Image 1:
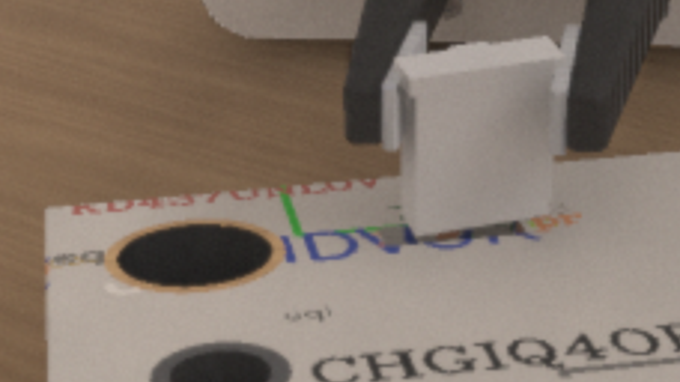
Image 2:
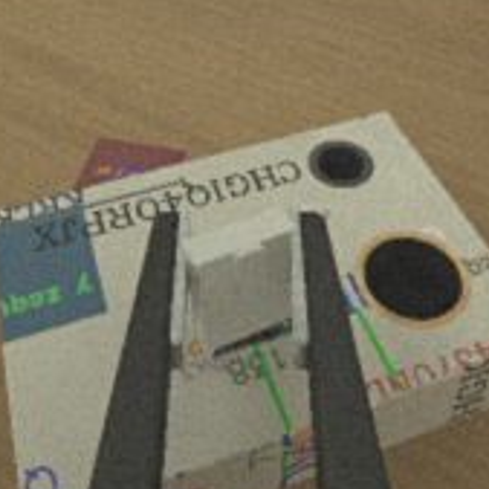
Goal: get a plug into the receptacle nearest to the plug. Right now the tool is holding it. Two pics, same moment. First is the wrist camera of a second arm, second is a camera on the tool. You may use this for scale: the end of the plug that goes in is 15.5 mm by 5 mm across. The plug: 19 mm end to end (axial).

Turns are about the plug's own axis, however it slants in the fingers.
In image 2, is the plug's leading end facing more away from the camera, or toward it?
away
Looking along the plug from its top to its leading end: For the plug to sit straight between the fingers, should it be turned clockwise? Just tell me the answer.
yes
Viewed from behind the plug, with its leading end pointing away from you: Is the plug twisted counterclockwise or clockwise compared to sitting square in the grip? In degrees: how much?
counterclockwise, 26 degrees
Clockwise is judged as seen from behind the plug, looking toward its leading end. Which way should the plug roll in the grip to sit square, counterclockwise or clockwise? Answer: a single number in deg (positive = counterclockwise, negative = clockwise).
-26
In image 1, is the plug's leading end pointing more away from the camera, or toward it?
away
